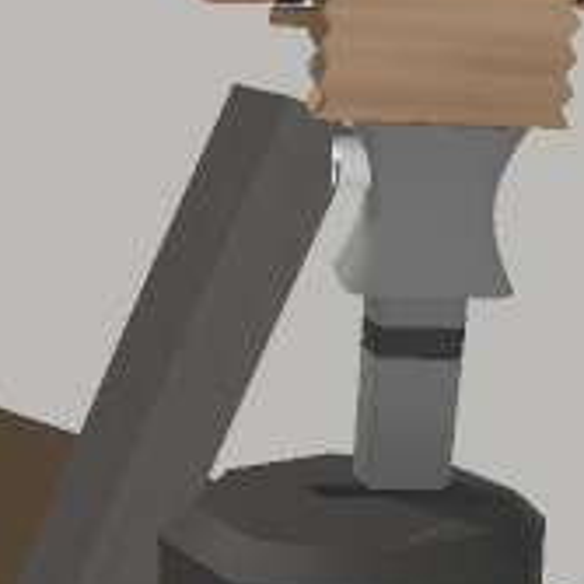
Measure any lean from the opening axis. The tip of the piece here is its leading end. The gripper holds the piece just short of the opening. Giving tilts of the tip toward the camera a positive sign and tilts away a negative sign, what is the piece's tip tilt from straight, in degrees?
-9°
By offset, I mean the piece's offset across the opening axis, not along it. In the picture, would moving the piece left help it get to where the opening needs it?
Yes
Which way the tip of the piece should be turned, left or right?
It should be turned to the right.
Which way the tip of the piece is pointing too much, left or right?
It points too much to the left.
